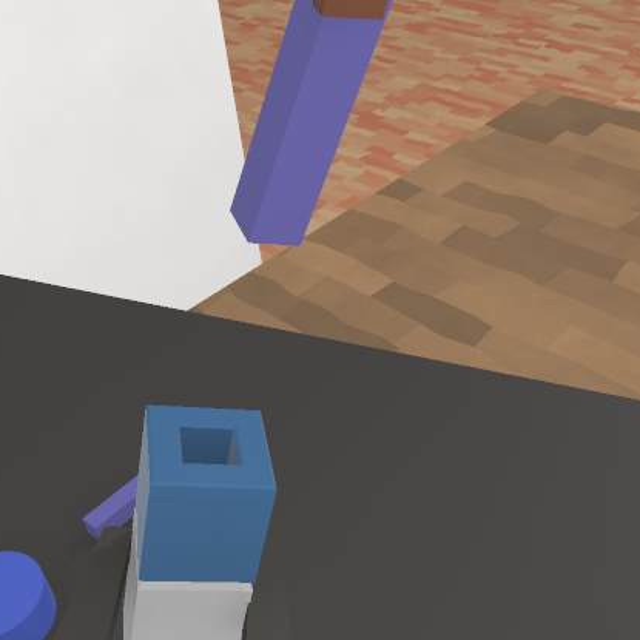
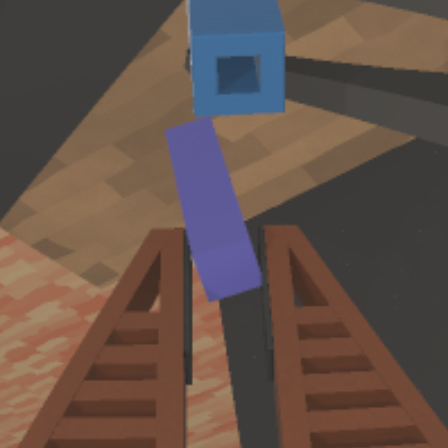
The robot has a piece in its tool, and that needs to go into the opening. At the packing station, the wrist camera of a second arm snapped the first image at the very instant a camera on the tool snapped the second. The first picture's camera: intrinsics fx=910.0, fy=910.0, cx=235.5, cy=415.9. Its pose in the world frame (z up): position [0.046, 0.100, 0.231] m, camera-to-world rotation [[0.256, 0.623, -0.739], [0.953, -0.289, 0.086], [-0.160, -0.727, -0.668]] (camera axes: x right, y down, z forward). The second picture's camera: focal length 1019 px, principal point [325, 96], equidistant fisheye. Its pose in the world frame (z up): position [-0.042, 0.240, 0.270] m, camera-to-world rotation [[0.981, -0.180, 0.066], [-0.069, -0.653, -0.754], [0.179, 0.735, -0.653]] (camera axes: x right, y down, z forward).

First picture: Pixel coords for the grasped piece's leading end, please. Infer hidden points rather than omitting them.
[264, 228]
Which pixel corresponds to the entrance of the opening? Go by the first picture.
[209, 443]
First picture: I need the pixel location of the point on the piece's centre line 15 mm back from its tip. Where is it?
[302, 117]
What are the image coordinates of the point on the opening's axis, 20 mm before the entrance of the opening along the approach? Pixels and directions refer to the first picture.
[230, 319]
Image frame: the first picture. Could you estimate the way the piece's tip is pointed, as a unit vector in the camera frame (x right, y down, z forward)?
[-0.27, 0.72, 0.64]
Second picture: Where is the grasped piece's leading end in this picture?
[194, 142]
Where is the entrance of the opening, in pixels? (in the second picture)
[239, 76]
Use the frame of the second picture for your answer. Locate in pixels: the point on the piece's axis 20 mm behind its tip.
[210, 204]
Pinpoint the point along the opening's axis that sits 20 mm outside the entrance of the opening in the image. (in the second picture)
[248, 134]
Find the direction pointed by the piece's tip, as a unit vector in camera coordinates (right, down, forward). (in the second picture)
[-0.23, -0.38, 0.90]
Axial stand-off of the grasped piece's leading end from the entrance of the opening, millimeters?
28 mm
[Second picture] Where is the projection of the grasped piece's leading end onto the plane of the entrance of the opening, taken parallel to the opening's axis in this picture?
[188, 58]
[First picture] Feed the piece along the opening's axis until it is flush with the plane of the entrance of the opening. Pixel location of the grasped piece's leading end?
[232, 404]
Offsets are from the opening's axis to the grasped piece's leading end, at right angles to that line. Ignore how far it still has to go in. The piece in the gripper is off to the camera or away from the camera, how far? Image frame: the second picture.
To the camera, 5 mm.
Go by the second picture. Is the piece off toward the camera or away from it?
toward
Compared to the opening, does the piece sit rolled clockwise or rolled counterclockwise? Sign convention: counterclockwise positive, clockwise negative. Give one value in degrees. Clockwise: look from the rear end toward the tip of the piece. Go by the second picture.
14
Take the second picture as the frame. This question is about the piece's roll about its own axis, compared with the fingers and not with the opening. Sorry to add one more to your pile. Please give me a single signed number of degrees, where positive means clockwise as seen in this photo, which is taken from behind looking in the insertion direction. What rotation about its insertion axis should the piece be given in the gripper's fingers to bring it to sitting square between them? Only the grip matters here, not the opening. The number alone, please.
14
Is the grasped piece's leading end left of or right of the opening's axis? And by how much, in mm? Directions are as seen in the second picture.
9 mm left
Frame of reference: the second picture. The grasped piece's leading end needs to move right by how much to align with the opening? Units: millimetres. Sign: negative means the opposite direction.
9
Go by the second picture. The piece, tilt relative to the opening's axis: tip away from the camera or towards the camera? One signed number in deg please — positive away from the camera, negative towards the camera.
7
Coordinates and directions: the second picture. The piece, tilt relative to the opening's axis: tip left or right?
left
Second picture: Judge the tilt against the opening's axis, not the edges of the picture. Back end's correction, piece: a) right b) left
b
